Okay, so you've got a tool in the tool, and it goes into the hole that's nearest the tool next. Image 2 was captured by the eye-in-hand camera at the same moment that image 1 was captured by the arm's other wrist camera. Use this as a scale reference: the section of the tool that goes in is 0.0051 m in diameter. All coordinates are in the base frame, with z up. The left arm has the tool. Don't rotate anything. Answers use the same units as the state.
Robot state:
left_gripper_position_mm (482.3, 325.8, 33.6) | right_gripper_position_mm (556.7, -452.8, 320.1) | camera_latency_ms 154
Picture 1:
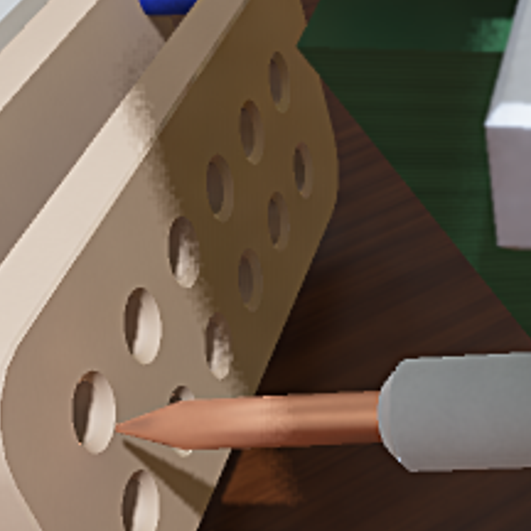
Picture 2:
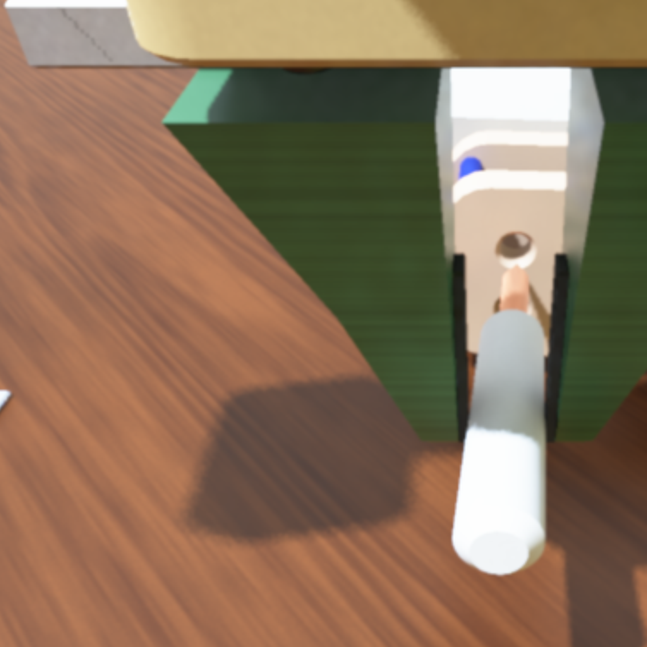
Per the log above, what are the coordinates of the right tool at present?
(556.7, -452.8, 320.1)
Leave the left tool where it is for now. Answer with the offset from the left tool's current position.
(0.0, 0.0, 0.0)
